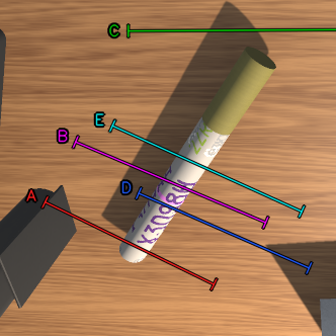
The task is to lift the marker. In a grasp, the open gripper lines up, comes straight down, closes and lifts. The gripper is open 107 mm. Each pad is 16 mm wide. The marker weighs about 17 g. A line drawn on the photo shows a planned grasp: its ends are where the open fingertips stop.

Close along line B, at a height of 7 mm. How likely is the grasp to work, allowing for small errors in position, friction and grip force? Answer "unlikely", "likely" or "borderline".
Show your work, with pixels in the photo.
Open fingertips: (75, 141) and (265, 222)
Way in: clear.
The fingers overlap it by 9 mm from their tips.
Width at the pads: 17 mm
Once gripped, the pads press on it head-on.
Weight: about 17 g
Center of mass: (189, 166), 15 mm horizontally from the middle of where it's gripped
The pads can hold that.
Answer: likely
